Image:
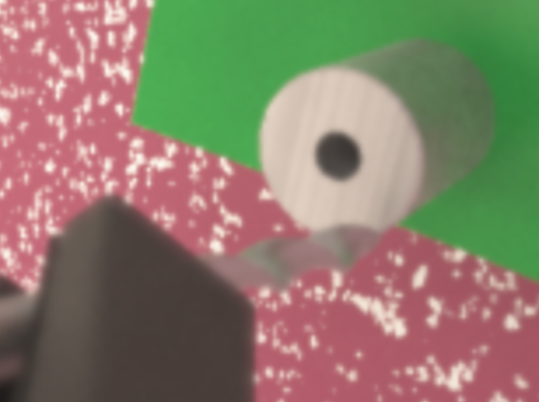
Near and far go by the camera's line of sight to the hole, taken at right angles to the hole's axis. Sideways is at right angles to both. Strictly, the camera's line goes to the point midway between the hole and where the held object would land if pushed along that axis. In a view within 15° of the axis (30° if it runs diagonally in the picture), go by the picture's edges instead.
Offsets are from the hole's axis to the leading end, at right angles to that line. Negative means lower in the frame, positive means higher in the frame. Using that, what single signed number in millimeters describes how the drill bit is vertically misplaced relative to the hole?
-9.2 mm
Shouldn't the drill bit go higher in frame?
Yes
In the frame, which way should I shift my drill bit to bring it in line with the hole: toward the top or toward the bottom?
top
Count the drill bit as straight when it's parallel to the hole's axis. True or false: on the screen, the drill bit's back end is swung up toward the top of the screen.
True
